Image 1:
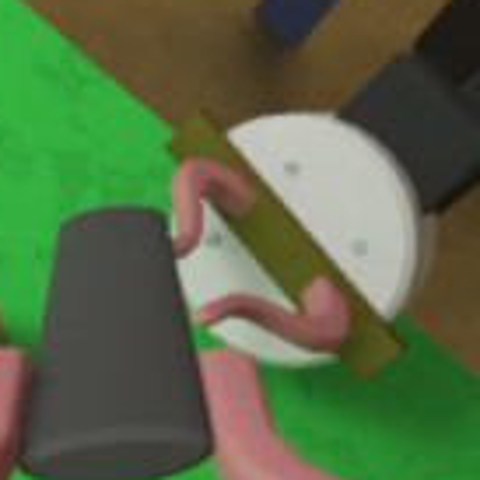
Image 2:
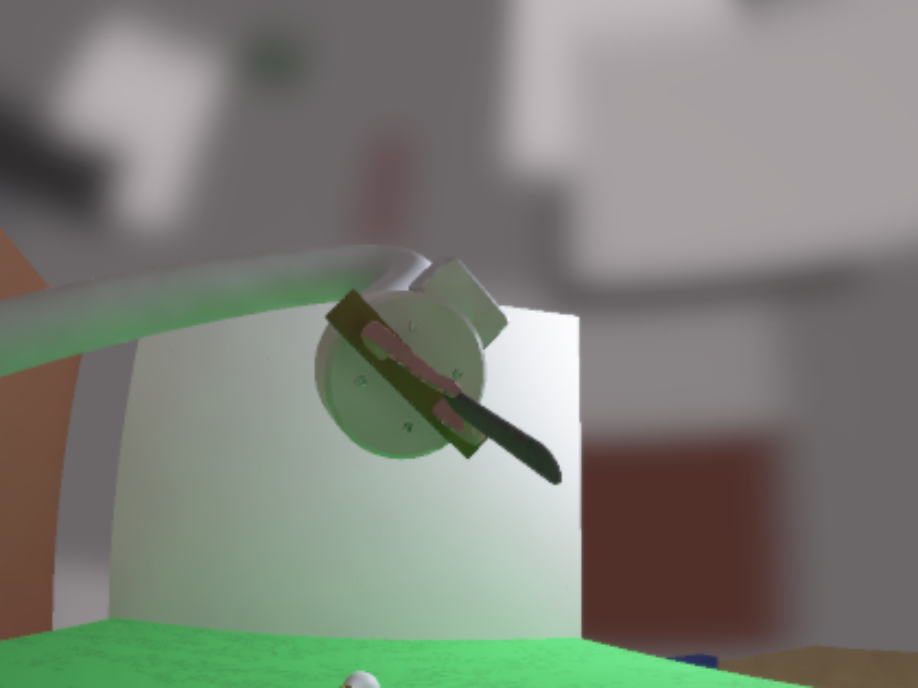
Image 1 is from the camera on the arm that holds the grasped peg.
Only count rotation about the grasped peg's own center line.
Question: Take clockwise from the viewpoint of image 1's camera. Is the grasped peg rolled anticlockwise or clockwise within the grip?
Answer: anticlockwise
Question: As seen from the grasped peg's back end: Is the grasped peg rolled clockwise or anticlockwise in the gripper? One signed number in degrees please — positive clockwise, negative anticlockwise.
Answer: -7
